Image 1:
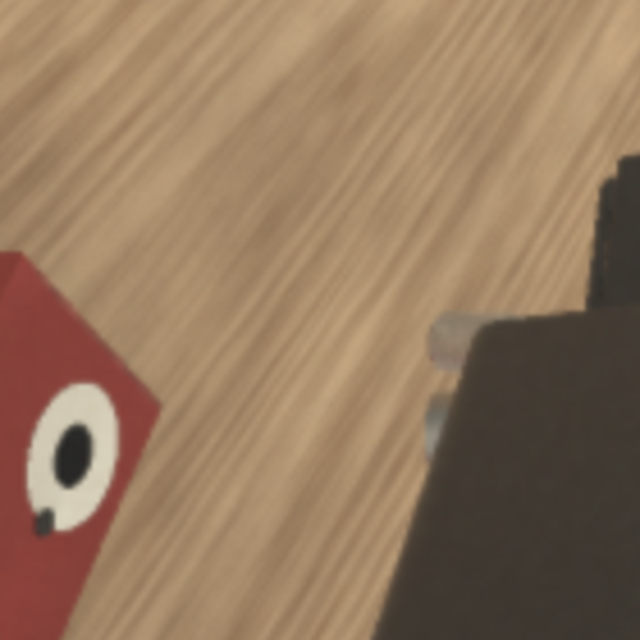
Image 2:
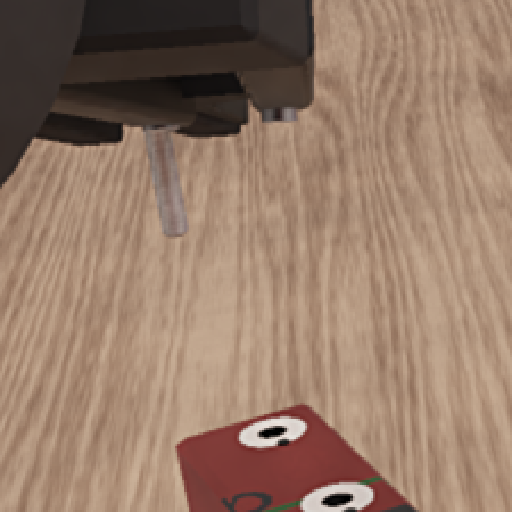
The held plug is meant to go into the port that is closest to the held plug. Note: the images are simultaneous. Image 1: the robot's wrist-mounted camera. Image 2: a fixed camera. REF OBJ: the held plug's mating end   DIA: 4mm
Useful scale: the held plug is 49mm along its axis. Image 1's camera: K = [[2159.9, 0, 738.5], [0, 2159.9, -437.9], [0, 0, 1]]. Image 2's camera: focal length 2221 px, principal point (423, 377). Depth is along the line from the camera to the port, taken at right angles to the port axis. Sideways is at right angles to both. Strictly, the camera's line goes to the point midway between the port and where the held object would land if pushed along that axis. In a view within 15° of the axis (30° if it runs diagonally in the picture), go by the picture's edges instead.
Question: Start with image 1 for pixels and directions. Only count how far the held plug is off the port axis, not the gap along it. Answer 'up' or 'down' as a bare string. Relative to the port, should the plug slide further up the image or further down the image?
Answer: down
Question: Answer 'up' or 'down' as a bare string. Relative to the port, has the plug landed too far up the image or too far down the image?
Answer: up
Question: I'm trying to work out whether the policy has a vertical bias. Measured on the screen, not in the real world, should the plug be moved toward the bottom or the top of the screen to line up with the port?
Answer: Bottom
